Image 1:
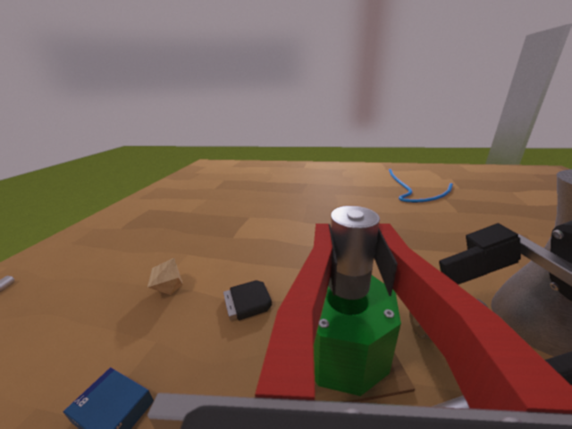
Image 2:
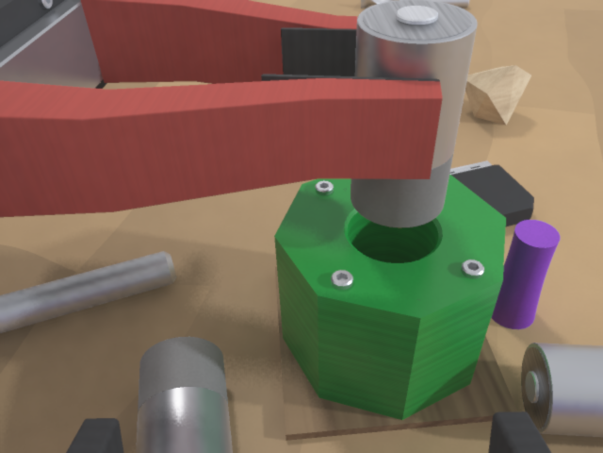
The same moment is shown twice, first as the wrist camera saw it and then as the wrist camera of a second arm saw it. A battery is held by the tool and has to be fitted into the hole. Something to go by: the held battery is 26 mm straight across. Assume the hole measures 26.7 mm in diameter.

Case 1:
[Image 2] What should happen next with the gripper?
It's lined up and straight, so guide it straight in.
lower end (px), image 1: (348, 284)
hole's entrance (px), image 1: (347, 298)
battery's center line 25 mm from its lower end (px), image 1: (351, 252)
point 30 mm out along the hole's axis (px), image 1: (351, 261)
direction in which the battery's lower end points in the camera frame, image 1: [0.04, 0.89, 0.45]
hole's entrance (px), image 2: (392, 228)
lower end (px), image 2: (396, 198)
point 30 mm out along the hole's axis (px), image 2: (402, 141)
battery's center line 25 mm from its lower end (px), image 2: (405, 119)
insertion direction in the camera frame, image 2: [0.03, 0.76, 0.65]
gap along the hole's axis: 1.12 cm
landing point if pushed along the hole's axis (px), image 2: (393, 228)
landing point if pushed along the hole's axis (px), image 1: (347, 297)
